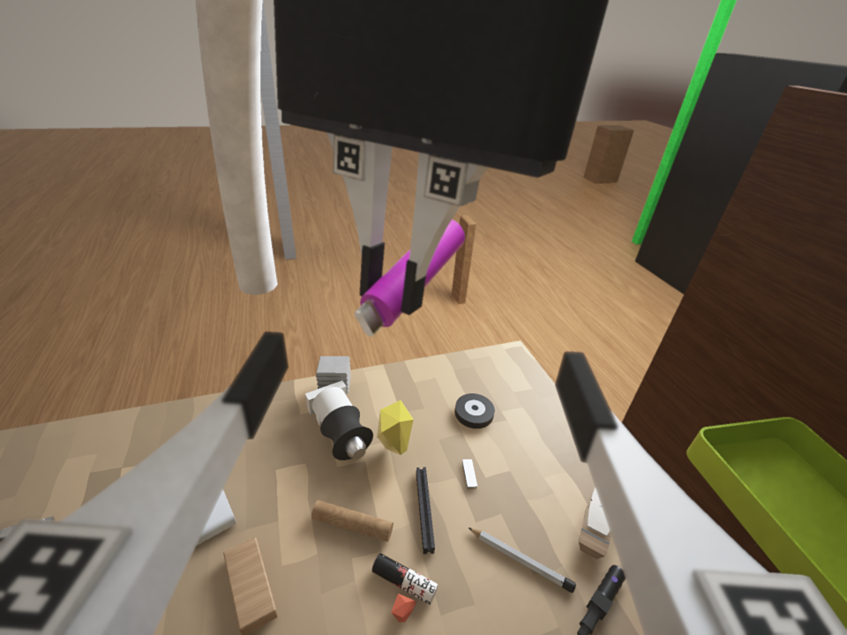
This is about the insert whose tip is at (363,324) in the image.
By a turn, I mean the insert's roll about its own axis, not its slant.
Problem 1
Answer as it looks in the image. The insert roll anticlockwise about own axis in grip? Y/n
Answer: Yes
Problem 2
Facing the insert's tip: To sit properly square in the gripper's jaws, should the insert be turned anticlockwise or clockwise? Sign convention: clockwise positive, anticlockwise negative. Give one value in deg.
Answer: +25
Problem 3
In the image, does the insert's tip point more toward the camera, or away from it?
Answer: Toward
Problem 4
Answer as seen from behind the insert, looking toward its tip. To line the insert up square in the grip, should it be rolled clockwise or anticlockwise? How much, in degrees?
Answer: 25° anticlockwise
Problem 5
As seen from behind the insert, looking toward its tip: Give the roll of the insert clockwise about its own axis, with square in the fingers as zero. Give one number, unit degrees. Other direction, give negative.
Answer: +25
